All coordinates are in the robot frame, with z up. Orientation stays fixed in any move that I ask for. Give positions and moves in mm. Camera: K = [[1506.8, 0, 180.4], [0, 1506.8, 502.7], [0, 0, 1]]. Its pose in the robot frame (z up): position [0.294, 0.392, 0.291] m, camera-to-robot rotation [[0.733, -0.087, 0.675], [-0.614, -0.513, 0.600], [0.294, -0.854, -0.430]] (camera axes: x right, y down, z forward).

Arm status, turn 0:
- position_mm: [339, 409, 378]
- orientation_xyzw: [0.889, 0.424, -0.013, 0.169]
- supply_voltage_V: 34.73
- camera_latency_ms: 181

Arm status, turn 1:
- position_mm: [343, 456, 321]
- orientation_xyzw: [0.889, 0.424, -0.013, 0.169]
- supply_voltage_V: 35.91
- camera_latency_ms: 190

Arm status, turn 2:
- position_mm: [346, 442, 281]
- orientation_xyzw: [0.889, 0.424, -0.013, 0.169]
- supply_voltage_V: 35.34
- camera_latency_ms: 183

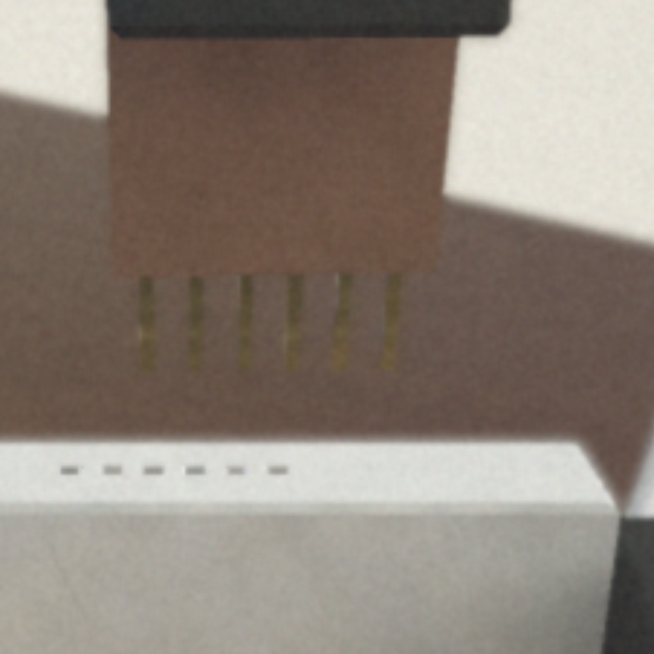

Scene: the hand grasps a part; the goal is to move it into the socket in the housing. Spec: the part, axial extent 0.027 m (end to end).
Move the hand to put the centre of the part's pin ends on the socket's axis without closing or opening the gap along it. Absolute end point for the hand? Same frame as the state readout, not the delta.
[348, 452, 279]
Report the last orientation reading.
[0.889, 0.424, -0.013, 0.169]
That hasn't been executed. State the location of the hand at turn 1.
[343, 456, 321]
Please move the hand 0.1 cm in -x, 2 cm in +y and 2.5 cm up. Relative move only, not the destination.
[-1, 20, 25]
